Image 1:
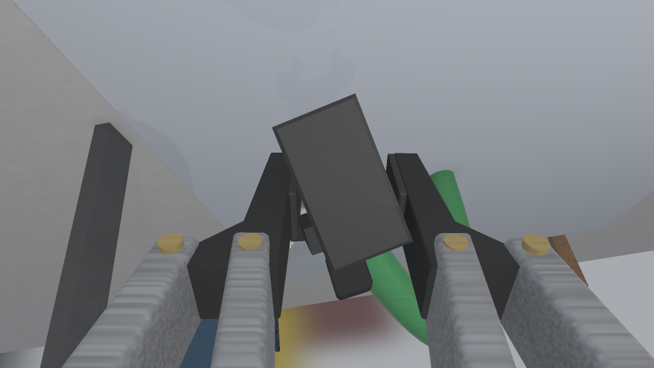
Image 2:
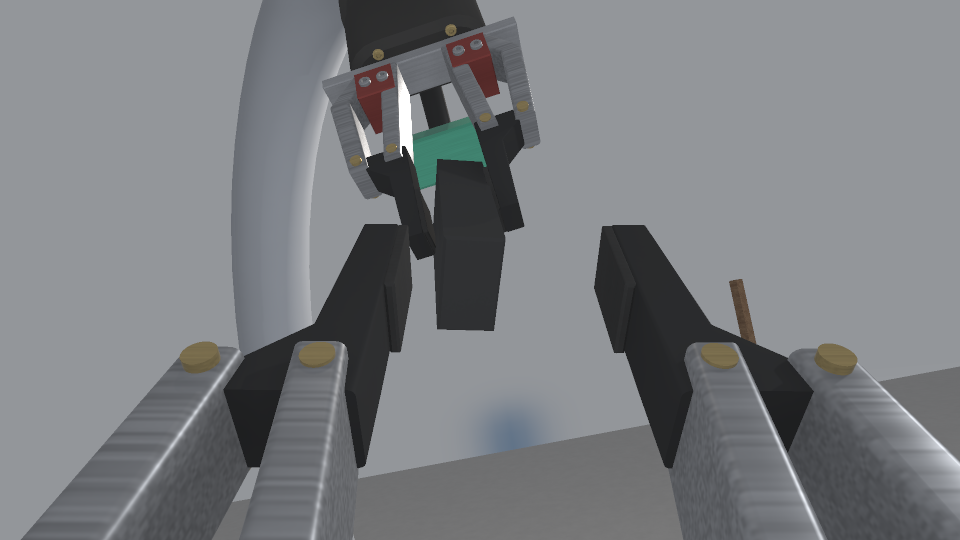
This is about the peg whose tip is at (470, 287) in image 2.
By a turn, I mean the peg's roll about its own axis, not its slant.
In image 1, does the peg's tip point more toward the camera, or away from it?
Away
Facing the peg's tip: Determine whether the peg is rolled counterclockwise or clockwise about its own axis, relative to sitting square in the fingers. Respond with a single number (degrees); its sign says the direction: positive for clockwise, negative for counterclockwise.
+22
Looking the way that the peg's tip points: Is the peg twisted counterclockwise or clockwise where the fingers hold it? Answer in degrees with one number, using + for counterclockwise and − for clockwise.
+22
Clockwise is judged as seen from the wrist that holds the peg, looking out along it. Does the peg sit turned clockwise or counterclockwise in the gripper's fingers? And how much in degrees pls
22 degrees counterclockwise
